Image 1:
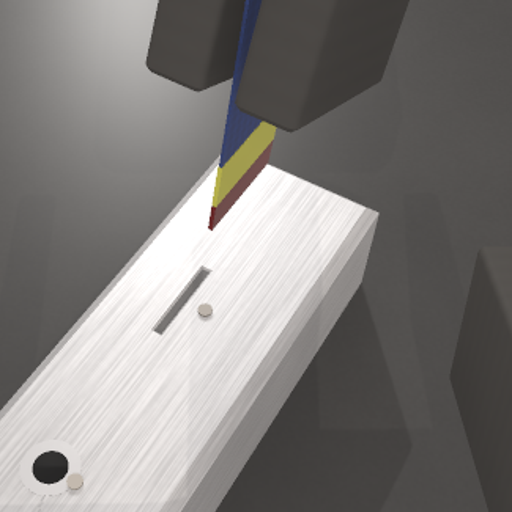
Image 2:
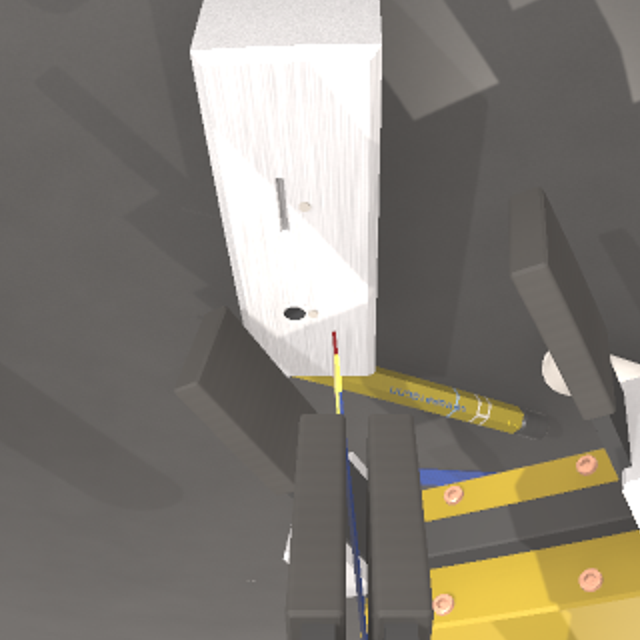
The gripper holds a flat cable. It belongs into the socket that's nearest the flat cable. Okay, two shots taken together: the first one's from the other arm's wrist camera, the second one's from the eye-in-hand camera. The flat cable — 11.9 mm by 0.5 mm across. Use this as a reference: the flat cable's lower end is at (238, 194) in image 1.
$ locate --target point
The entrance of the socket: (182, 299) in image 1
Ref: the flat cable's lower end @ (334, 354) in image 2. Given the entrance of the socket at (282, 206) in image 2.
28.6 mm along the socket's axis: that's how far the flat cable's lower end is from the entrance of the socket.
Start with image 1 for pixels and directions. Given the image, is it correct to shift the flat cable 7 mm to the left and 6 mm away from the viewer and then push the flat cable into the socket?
No. Tilt the flat cable's back end 5° to the left and 3° away from the viewer, pivoting on its tip. Then make that move, and push it straight in.

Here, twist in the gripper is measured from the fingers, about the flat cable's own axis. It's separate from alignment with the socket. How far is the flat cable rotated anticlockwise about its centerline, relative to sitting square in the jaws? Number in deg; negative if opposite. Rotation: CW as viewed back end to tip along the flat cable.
0
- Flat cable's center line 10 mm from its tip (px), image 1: (251, 131)
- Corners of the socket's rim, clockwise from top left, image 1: (202, 267), (209, 271), (161, 333), (153, 329)
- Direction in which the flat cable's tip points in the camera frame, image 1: [-0.10, 0.56, 0.82]
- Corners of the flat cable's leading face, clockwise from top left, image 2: (332, 331), (335, 331), (336, 376), (333, 376)
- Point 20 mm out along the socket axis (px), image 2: (275, 300)
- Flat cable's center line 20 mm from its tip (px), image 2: (347, 478)
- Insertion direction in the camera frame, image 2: [0.00, -0.88, 0.47]
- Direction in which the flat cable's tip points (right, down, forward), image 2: [-0.10, -0.88, 0.46]
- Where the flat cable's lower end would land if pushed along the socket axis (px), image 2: (336, 214)
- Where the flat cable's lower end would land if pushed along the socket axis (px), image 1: (229, 339)

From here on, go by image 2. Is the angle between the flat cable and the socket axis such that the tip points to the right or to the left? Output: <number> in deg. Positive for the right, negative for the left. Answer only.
-5
